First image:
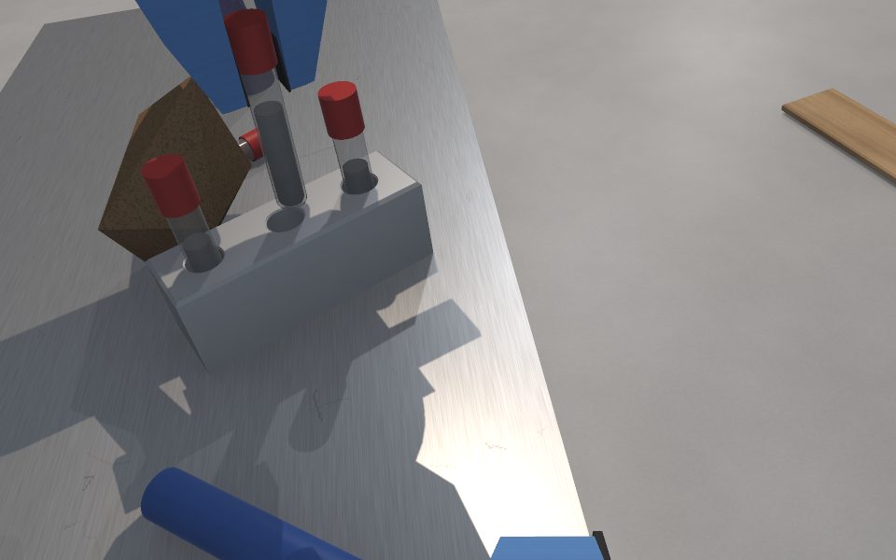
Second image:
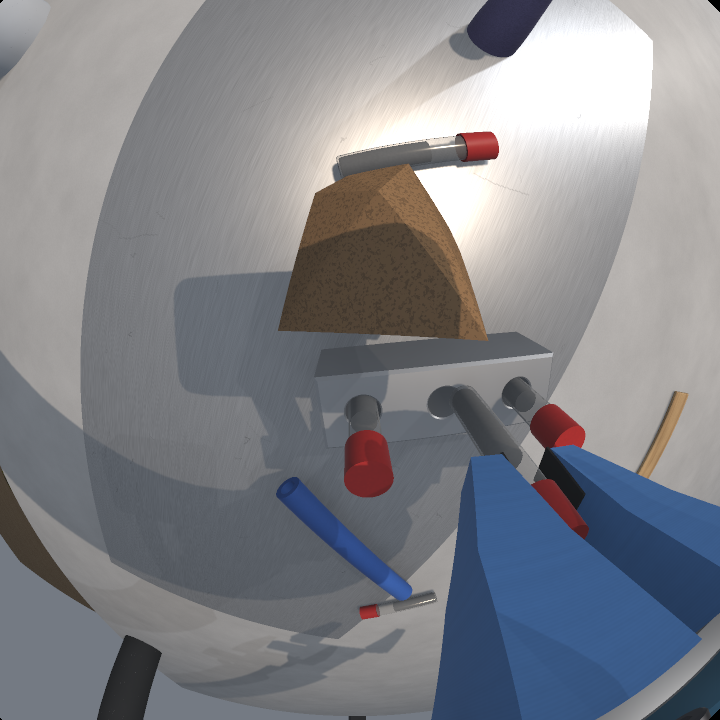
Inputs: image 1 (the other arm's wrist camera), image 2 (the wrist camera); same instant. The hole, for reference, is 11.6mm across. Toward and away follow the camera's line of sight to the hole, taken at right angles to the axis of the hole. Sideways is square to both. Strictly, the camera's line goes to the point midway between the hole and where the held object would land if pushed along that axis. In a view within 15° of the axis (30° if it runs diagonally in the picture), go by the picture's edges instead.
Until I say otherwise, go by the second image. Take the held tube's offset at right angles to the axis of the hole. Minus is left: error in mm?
5.7 mm
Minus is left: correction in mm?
-5.7 mm
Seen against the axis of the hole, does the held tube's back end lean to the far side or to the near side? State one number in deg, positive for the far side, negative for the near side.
3
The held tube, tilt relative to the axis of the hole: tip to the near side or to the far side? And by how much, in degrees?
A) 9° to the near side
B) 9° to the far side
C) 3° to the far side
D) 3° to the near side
D
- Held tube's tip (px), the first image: (292, 201)
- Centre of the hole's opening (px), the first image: (284, 219)
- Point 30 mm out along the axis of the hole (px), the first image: (257, 136)
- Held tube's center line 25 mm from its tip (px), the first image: (274, 132)
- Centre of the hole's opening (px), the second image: (444, 402)
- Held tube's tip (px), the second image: (462, 397)
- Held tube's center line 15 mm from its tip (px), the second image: (480, 422)
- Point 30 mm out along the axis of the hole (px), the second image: (476, 456)
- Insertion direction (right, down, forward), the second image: [-0.02, -0.33, 0.94]
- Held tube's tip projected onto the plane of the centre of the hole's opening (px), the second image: (459, 393)
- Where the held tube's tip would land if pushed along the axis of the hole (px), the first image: (294, 208)
